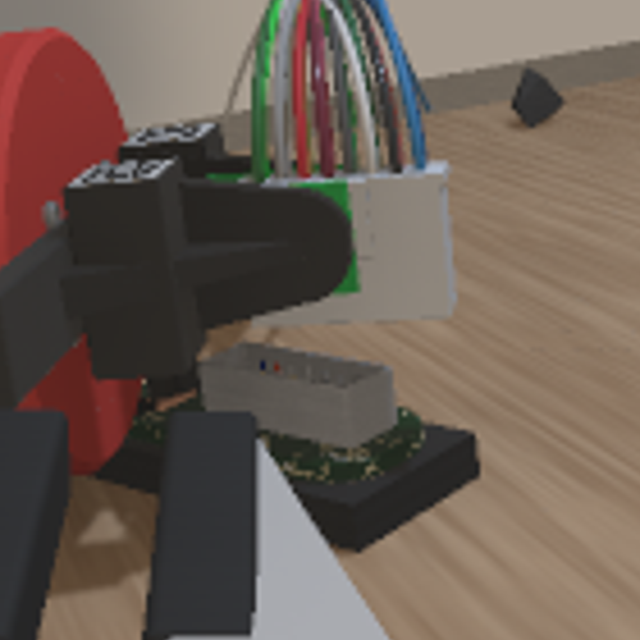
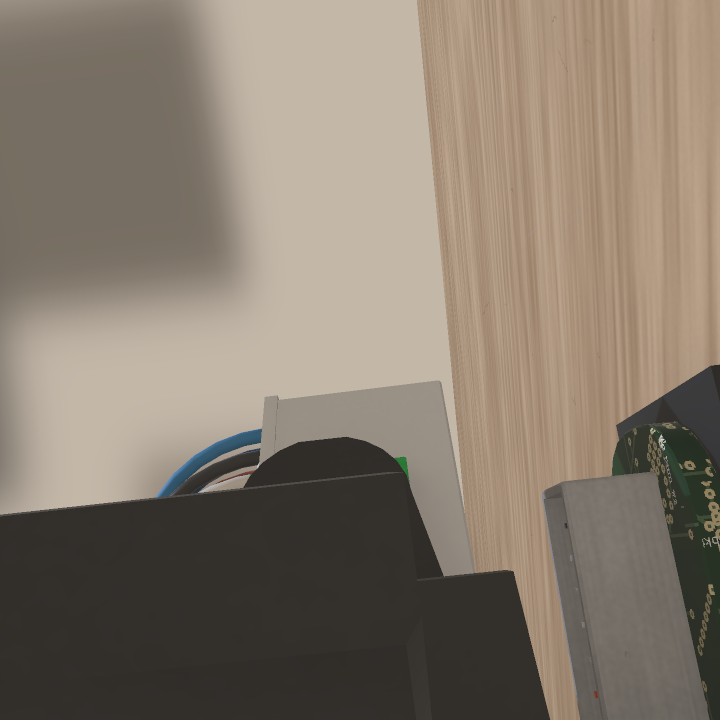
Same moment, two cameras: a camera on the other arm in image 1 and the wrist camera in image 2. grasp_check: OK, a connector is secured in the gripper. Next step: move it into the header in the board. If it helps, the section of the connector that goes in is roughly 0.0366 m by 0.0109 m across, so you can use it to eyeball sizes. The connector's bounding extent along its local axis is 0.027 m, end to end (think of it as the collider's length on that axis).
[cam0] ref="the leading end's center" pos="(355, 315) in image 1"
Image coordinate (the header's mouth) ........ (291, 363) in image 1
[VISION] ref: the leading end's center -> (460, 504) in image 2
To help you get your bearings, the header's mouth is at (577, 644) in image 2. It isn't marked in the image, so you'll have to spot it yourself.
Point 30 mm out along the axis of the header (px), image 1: (271, 215)
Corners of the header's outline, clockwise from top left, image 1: (204, 360), (245, 342), (384, 366), (344, 386)
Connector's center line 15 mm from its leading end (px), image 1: (347, 236)
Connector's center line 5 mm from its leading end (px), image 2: (423, 508)
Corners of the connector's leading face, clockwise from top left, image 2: (441, 380), (482, 613), (484, 657), (444, 428)
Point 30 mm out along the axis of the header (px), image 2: (343, 668)
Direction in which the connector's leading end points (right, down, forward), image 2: [0.99, -0.12, -0.07]
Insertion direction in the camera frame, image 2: [0.99, -0.12, -0.04]
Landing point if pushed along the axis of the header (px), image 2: (552, 494)
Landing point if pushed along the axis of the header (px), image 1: (362, 378)
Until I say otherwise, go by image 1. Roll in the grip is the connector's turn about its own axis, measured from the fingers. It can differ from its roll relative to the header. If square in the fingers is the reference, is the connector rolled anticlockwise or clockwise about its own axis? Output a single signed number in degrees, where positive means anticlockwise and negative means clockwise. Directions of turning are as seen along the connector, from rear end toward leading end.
-2.0
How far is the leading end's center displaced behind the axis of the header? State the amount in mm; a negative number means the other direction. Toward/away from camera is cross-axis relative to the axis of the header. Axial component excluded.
-13.6
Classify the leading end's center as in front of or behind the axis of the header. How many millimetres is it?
In front, 13.6 mm
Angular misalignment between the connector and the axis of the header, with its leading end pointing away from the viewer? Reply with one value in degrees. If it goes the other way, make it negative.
-1.3
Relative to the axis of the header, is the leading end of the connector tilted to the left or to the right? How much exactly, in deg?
Left, 1.1°
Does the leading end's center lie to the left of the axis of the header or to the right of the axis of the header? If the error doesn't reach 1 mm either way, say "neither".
Right
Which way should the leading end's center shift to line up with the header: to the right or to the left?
Left
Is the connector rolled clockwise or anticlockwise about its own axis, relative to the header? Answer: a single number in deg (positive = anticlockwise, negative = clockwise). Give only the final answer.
31.5
